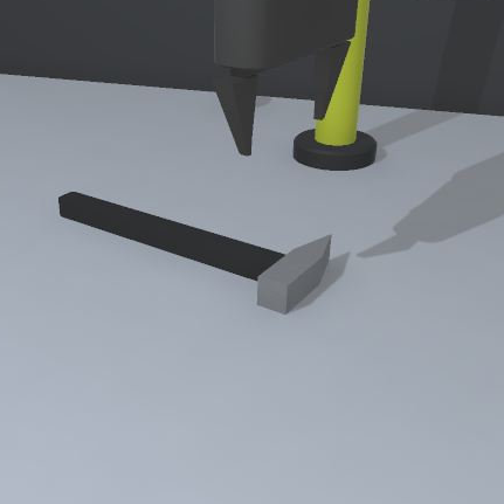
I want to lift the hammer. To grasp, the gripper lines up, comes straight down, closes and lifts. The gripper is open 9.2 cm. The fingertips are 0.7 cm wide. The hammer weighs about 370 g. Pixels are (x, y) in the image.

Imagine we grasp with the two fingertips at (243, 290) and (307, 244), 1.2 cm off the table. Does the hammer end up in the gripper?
Yes
